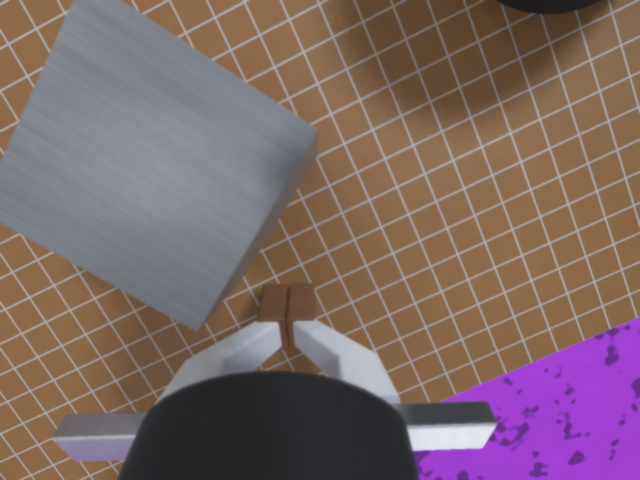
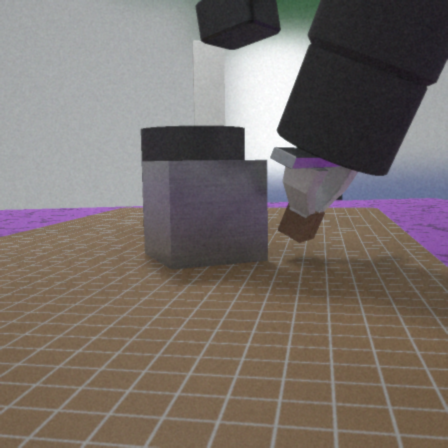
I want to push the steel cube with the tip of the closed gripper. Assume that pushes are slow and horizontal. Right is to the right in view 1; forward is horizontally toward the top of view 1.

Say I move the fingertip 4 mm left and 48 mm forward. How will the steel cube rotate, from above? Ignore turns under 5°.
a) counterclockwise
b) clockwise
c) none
a

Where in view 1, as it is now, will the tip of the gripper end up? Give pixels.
[276, 166]

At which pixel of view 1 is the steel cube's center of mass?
[194, 175]

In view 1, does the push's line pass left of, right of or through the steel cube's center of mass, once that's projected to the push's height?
Right of it

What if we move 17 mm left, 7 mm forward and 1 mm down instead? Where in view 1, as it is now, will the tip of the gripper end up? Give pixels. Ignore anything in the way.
[243, 279]
